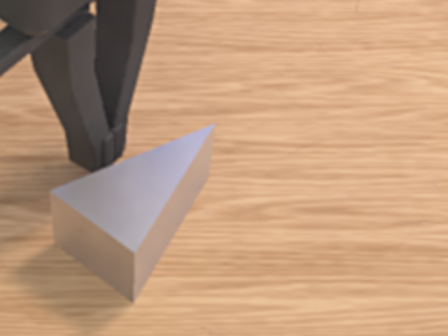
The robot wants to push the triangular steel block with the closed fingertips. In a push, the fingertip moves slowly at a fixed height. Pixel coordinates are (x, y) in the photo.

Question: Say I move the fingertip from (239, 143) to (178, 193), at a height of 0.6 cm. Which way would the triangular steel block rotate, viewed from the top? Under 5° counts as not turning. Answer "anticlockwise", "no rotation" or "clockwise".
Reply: no rotation
